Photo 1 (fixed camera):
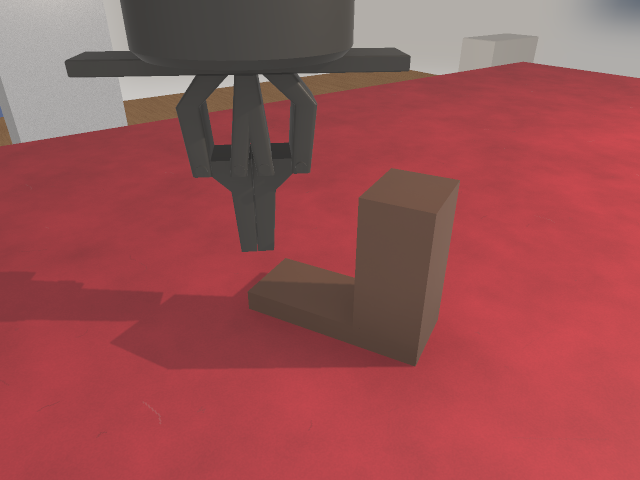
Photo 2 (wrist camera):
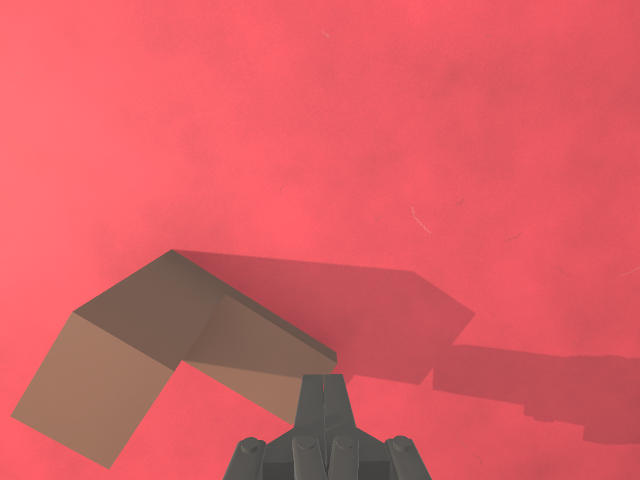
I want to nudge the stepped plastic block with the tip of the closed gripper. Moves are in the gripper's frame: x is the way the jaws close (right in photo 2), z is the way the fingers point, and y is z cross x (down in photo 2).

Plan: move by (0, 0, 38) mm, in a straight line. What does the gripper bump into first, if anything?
The stepped plastic block

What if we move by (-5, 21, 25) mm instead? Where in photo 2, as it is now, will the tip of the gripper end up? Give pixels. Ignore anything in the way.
(309, 411)

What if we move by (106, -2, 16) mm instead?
(581, 370)
